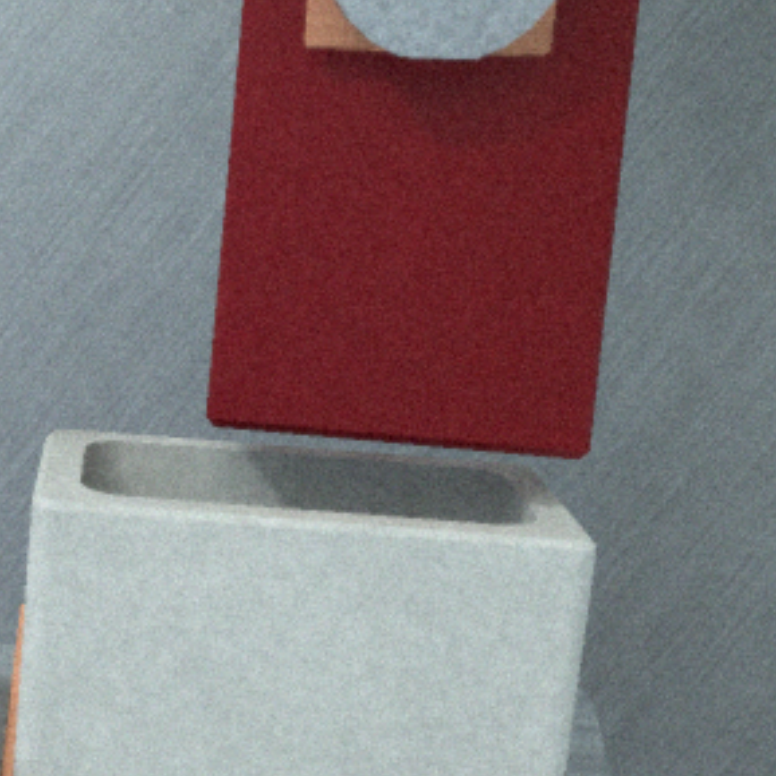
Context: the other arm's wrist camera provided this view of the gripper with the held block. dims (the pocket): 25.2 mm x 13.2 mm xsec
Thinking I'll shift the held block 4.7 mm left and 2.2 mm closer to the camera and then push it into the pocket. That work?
No. Swing the held block's back end 7° closer to the camera, pivoting on its leading end. Turn it 4° counterclockwise, as seen from its back end. Then make that move, and slide it straight in.

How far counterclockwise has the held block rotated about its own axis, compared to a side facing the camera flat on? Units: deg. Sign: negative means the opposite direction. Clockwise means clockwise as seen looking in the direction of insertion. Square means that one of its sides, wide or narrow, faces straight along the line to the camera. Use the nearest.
5

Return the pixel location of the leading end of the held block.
(389, 436)

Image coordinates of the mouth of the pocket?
(302, 480)

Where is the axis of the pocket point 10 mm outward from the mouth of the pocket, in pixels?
(319, 307)

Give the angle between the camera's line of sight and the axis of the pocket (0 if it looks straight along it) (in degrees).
76

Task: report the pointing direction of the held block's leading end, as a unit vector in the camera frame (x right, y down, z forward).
[-0.08, 0.99, 0.10]

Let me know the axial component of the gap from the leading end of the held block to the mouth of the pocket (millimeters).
2.6

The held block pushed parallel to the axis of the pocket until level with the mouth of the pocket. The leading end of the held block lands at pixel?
(385, 480)
